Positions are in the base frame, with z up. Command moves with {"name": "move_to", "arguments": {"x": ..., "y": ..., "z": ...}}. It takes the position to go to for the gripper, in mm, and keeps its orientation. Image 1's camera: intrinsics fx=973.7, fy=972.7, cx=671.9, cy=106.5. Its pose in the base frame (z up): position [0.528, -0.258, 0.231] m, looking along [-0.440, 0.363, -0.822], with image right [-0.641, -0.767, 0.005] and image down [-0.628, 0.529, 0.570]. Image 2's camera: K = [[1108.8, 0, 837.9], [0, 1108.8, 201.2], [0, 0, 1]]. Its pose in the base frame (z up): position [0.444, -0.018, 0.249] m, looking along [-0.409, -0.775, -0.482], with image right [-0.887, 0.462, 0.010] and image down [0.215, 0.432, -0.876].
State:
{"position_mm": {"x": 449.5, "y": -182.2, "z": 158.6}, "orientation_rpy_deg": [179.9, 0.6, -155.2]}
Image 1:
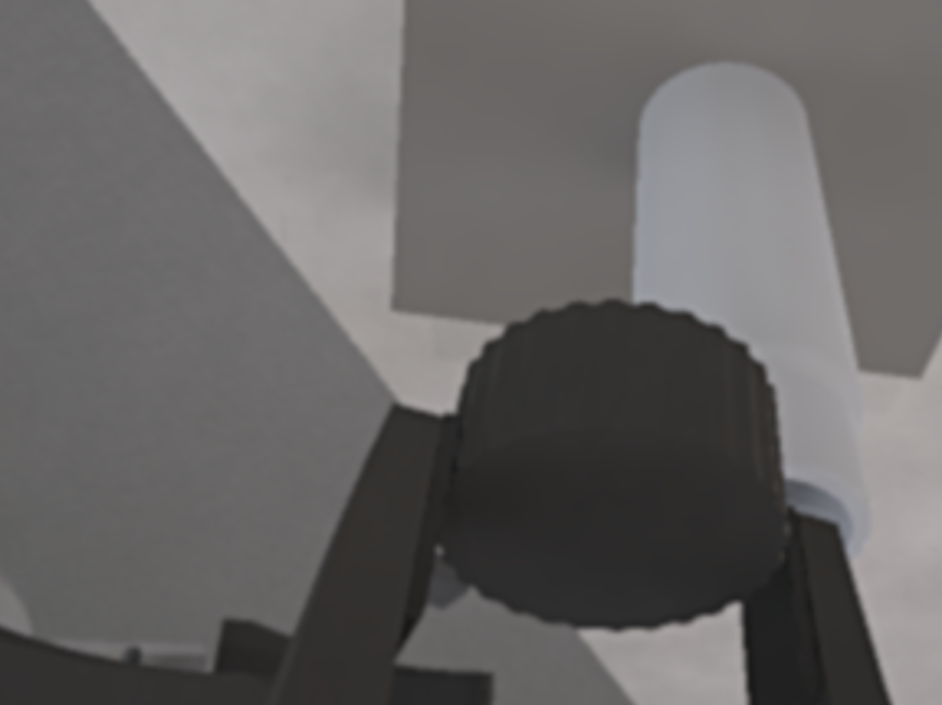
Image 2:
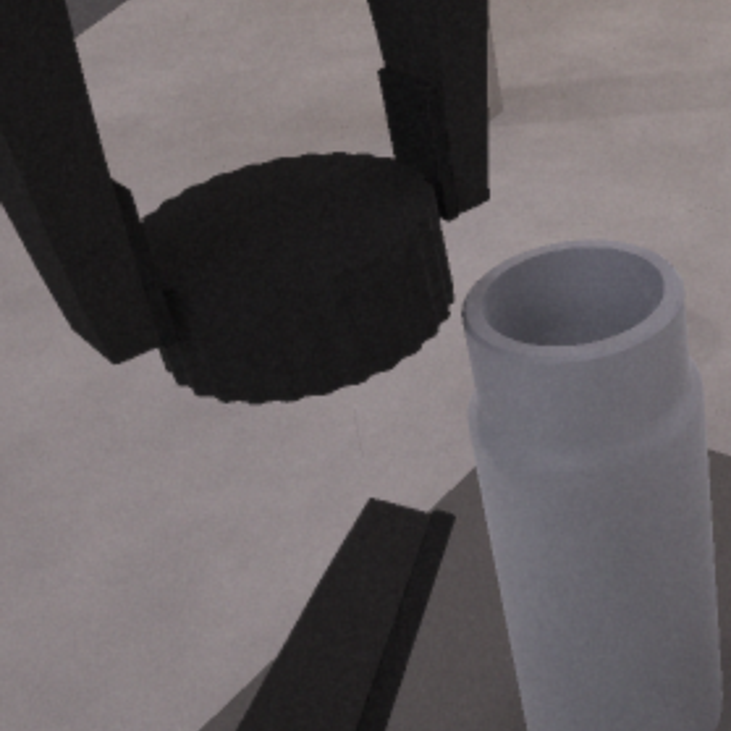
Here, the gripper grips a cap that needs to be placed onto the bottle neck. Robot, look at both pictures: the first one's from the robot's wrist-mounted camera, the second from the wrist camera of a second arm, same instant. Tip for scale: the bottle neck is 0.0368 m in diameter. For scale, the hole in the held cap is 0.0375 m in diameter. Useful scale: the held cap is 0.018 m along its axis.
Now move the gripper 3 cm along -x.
{"name": "move_to", "arguments": {"x": 419.5, "y": -182.2, "z": 158.6}}

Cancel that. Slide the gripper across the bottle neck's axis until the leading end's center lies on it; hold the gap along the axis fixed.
{"name": "move_to", "arguments": {"x": 410.2, "y": -175.6, "z": 158.6}}

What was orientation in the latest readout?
[179.9, 0.6, -155.2]
